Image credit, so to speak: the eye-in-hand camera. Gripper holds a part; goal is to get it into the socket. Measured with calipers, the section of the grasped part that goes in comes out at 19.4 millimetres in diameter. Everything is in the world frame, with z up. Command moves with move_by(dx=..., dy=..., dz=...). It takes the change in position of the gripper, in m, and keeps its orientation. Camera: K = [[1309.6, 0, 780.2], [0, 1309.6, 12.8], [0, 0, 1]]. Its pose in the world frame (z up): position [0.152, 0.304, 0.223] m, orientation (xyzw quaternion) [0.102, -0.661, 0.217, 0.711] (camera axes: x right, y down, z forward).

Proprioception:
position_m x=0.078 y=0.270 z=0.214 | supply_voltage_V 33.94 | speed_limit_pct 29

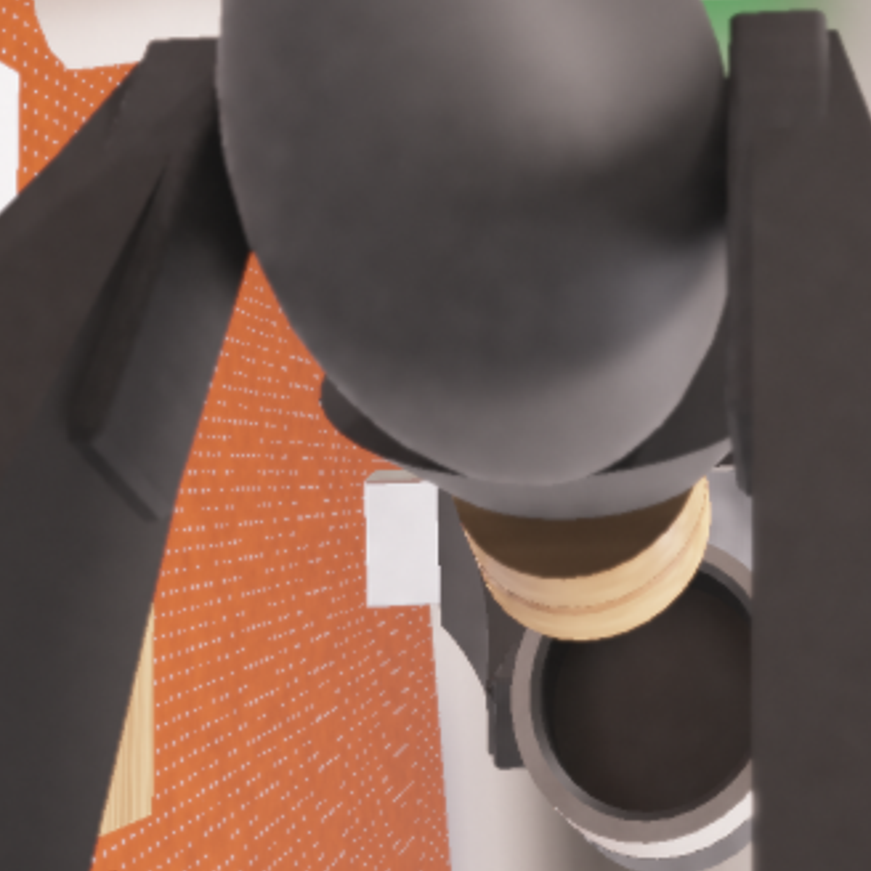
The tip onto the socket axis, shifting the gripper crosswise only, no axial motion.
move_by(dx=0.001, dy=0.006, dz=0.001)

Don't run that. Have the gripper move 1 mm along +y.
move_by(dx=0.000, dy=0.001, dz=0.000)
